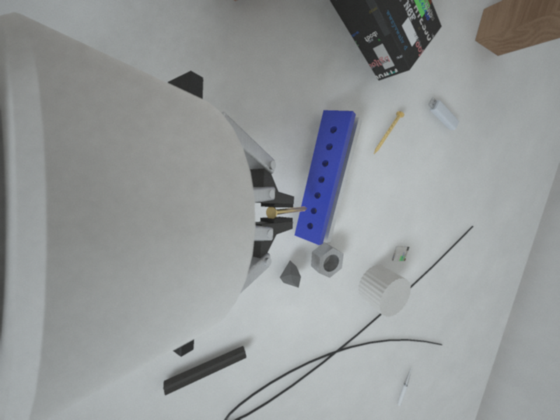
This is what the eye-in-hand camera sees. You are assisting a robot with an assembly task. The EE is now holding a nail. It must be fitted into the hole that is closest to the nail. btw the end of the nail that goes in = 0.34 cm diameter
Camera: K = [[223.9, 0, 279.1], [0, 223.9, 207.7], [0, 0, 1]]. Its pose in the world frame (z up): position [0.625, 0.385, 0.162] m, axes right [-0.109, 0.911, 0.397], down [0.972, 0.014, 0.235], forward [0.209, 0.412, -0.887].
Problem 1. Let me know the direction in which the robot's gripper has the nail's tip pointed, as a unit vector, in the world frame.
[0.06, 0.85, -0.52]
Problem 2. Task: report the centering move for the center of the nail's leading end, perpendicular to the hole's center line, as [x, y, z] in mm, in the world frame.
[1.9, 0.2, 0.7]
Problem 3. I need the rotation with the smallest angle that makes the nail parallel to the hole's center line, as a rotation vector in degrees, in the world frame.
[1, -1, -2]
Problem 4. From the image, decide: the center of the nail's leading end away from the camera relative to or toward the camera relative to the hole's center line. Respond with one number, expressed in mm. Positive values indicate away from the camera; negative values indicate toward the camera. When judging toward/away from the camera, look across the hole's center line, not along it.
0
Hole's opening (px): [313, 210]
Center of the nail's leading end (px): [307, 208]
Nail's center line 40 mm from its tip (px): [276, 212]
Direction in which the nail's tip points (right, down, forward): [0.57, -0.06, 0.82]
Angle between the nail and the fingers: 3.2°
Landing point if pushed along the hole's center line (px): [313, 208]
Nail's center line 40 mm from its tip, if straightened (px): [275, 209]
